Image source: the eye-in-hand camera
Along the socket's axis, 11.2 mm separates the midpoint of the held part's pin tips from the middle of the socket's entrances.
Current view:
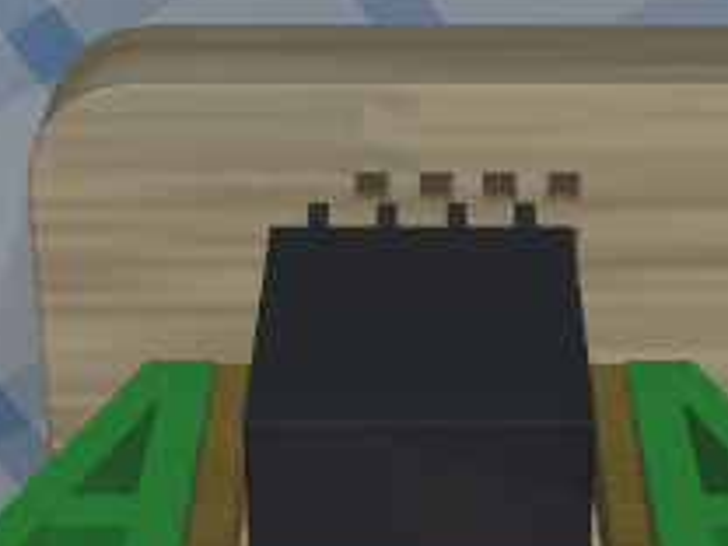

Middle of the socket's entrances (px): [466, 216]
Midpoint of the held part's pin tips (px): [421, 242]
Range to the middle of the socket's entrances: 18.0 cm
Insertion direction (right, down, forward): [0.00, -0.46, 0.89]
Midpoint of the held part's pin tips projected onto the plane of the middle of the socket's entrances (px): [421, 178]

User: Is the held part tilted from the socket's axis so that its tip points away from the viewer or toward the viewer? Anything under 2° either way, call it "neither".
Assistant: neither

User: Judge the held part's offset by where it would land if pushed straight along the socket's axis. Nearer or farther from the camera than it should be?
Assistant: nearer

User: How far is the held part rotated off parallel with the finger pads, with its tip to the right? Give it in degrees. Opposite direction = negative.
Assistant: +0.2
